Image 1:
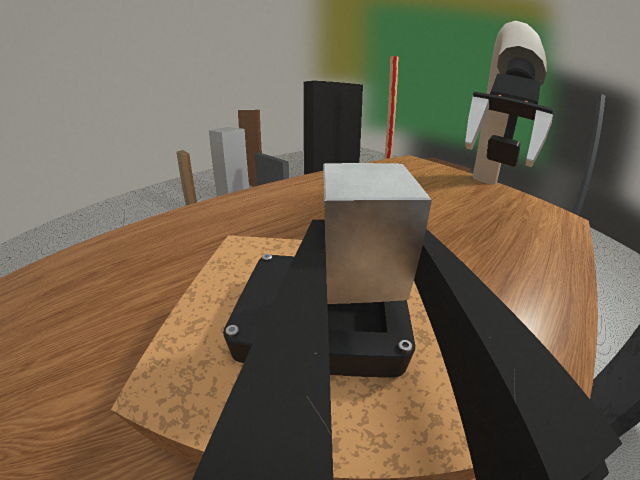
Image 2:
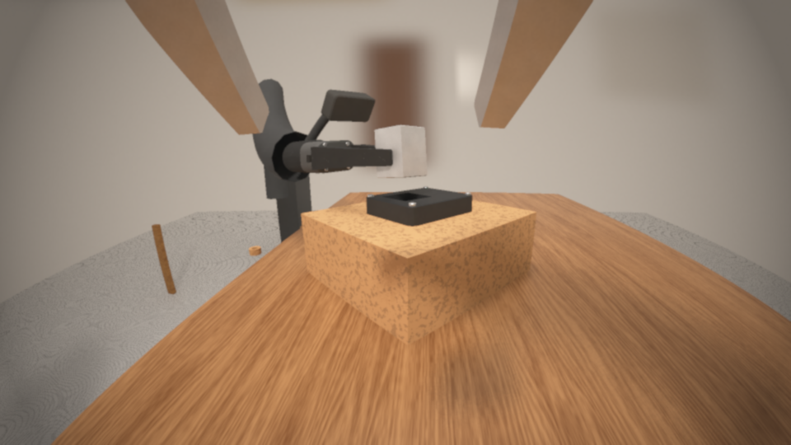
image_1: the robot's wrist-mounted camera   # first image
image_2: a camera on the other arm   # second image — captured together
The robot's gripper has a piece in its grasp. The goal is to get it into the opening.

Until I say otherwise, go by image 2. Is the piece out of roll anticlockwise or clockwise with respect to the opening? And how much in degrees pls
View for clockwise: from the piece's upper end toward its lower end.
6° anticlockwise

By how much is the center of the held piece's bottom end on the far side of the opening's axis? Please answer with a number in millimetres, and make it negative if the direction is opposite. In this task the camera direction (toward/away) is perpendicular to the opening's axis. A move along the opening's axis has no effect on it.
-2

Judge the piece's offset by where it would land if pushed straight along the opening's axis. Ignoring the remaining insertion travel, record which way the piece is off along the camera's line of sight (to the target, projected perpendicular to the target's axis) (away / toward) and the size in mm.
Toward, 2 mm

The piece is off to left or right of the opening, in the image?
Left

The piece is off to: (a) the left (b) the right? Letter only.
a

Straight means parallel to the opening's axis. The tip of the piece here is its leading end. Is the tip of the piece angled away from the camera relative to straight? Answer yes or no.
no

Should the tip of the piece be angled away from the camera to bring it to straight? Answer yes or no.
yes

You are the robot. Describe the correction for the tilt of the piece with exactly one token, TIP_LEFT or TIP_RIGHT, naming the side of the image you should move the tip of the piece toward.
TIP_LEFT
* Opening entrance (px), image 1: [350, 304]
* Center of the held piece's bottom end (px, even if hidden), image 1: [363, 275]
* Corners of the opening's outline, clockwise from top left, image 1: [319, 280], [382, 284], [387, 332], [310, 328]
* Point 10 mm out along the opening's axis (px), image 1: [351, 289]
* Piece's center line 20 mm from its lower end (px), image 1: [366, 239]
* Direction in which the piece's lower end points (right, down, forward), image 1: [0.02, 0.83, 0.56]
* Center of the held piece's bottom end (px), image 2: [402, 176]
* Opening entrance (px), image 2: [406, 196]
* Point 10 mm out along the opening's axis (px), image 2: [406, 186]
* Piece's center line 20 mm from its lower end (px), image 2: [401, 156]
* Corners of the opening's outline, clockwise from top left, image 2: [381, 196], [408, 192], [432, 196], [405, 201]
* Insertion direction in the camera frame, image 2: [0.02, 0.97, 0.26]
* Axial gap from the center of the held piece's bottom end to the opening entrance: 20 mm
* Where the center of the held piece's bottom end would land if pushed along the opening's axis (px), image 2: [402, 197]
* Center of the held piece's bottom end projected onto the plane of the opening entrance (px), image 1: [359, 306]
